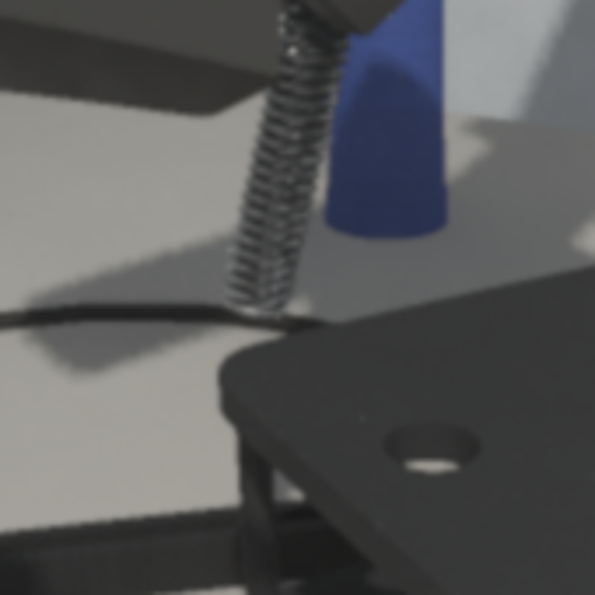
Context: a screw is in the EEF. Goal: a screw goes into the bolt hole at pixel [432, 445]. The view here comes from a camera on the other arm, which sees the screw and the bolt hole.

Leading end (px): [254, 304]
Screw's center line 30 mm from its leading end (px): [301, 94]
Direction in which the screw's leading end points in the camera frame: [-0.27, 0.84, 0.46]
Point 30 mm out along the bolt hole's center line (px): [440, 197]
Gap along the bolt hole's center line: 3 mm
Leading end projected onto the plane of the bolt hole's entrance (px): [255, 321]

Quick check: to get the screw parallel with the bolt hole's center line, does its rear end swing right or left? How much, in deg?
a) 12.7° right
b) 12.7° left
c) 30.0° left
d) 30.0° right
b

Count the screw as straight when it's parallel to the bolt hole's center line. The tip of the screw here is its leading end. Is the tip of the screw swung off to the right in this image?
No.

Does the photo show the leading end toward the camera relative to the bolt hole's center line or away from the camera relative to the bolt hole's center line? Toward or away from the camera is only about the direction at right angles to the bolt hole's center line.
Away

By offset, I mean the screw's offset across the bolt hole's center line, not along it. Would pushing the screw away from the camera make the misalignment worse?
Yes
